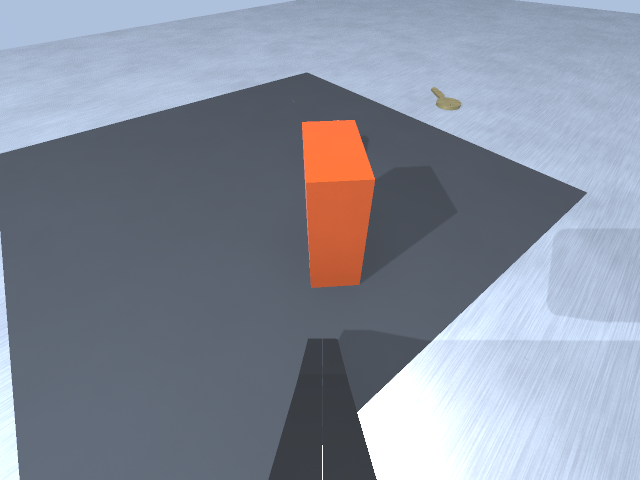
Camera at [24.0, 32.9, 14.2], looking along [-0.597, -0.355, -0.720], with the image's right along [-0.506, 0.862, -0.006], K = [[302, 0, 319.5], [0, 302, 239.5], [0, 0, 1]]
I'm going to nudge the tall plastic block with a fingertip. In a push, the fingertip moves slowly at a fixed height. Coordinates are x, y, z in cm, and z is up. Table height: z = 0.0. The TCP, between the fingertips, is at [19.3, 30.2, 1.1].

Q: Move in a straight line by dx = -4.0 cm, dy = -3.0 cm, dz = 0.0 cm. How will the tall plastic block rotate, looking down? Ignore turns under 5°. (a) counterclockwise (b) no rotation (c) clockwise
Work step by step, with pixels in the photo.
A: The push goes from [322, 357] to [312, 268].
In the photo, it goes mostly up.
The center of mass is at [331, 207]. Projected to the push's height, it's at [331, 239].
The push's line passes left of the center of mass.
Pushing up, left of the center of mass, turns it clockwise.
Answer: c

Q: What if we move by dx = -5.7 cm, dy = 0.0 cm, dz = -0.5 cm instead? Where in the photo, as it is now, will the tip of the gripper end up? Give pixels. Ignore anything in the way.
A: [373, 273]
